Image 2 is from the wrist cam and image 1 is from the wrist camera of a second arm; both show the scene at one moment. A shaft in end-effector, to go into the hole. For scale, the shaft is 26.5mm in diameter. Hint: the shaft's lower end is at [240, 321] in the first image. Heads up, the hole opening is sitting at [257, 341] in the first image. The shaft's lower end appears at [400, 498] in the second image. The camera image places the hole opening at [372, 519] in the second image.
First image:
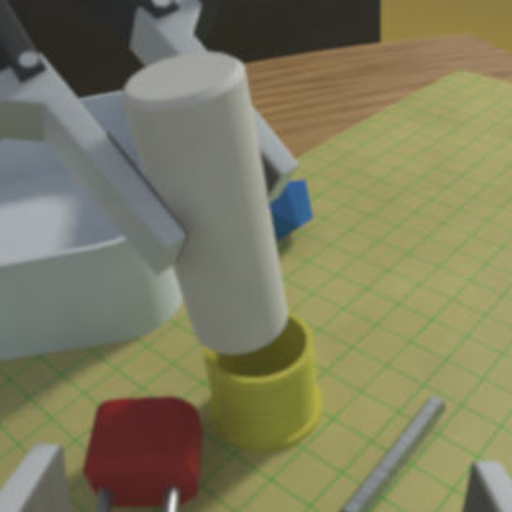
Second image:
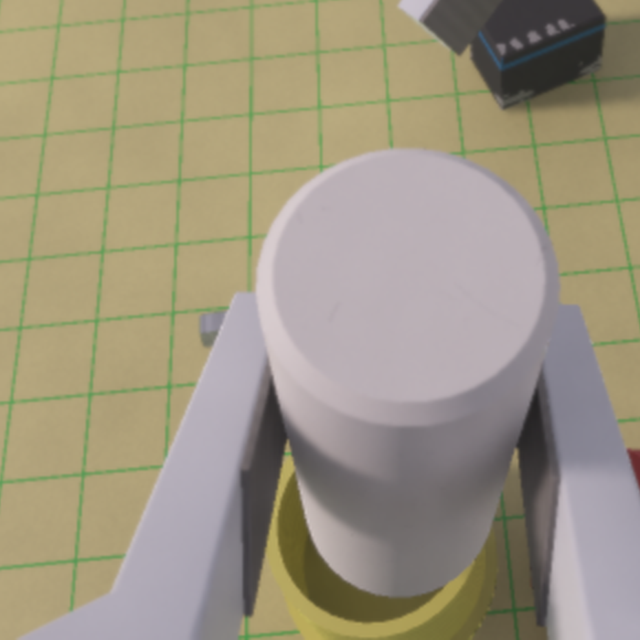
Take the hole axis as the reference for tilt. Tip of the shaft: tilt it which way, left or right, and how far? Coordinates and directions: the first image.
4° to the left
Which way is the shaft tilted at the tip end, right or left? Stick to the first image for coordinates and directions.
Right
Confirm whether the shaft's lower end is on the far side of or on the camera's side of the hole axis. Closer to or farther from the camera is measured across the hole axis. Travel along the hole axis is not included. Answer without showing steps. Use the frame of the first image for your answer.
camera's side
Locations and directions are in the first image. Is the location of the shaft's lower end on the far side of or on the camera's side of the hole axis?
camera's side
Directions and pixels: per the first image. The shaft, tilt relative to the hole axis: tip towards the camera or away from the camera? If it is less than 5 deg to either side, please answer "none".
none
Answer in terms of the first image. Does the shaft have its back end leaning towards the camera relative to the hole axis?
yes
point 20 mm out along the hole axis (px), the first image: [251, 288]
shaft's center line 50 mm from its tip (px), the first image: [203, 169]
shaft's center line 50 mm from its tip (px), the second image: [405, 370]
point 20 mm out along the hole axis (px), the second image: [357, 482]
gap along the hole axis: 11 mm
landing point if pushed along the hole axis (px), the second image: [406, 518]
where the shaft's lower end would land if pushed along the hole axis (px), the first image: [244, 350]
